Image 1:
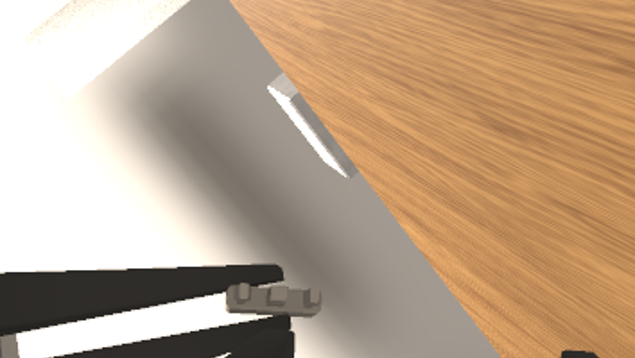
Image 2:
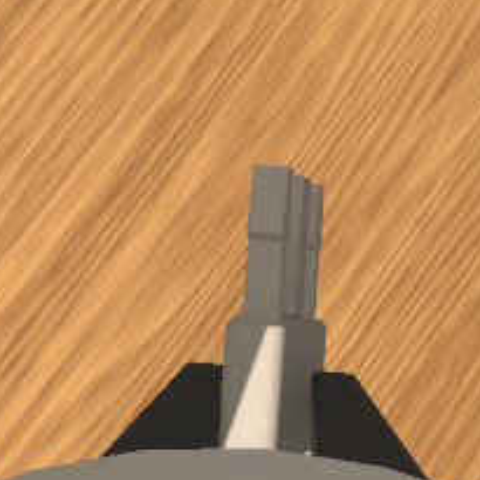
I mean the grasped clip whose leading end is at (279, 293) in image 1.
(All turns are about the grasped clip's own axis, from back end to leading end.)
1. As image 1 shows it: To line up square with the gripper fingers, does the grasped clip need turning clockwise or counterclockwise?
Counterclockwise
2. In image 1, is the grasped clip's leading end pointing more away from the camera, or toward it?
Toward
